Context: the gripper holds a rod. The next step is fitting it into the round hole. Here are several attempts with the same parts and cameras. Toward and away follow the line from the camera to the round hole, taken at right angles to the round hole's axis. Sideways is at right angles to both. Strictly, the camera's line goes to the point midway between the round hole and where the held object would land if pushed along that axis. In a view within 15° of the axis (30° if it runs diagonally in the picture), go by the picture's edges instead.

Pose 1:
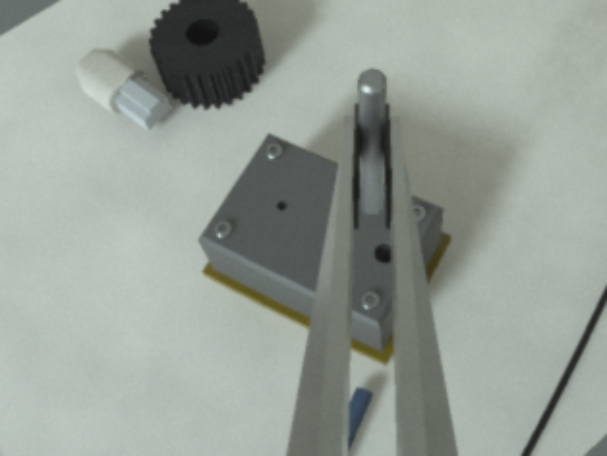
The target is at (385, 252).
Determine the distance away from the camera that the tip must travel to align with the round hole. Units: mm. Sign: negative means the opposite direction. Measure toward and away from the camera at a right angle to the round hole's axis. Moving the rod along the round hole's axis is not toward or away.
-2
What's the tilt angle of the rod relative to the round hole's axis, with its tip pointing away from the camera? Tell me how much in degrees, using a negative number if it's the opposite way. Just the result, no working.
4
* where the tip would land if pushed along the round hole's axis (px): (375, 247)

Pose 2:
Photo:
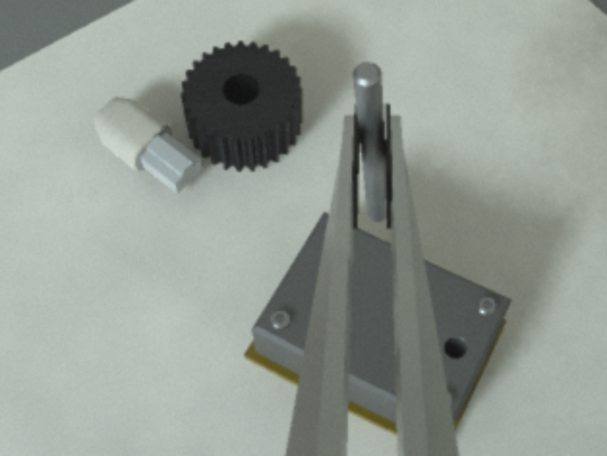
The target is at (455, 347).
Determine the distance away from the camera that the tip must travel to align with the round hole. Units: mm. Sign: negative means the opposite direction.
-18
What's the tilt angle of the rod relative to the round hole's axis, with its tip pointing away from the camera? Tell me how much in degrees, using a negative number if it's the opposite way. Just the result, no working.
2
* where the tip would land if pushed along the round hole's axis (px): (371, 252)

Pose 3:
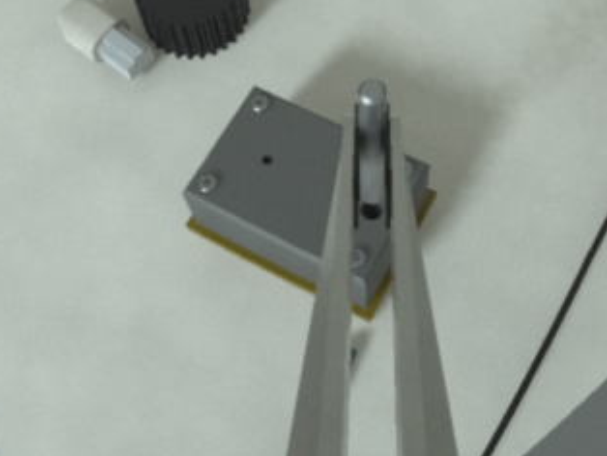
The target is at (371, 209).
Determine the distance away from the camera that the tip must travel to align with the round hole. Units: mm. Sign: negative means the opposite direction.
4
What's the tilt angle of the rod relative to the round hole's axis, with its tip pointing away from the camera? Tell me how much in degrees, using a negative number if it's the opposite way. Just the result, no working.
5
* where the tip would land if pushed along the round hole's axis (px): (372, 222)

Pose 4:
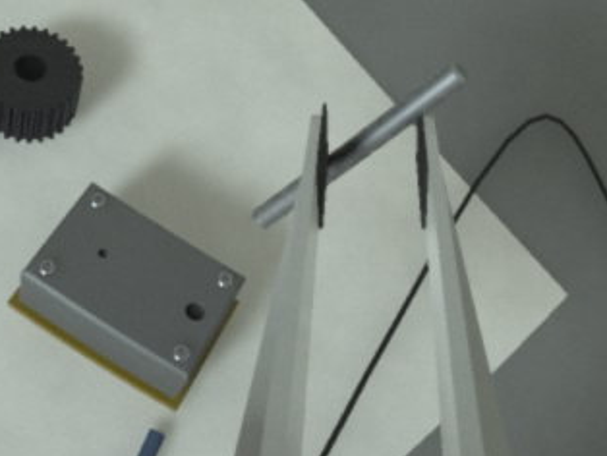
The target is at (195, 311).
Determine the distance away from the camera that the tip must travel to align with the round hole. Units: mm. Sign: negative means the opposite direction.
3
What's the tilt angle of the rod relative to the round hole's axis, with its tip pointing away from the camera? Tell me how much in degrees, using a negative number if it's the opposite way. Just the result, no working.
-18
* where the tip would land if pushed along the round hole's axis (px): (195, 322)

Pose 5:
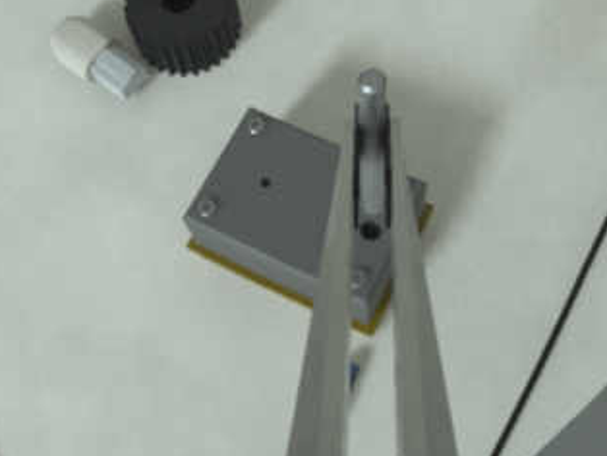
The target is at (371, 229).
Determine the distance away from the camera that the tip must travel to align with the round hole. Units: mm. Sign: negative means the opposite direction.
2
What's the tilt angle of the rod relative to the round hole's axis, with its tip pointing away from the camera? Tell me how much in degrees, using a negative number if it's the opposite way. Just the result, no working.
-2
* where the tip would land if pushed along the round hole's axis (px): (372, 236)
